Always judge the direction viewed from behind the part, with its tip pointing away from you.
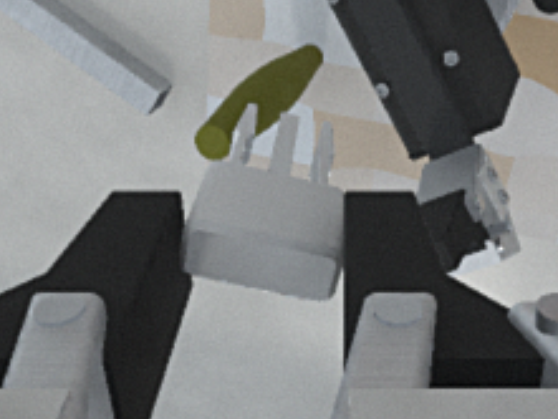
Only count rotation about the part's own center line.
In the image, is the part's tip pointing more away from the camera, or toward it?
away

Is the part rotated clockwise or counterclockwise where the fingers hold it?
clockwise
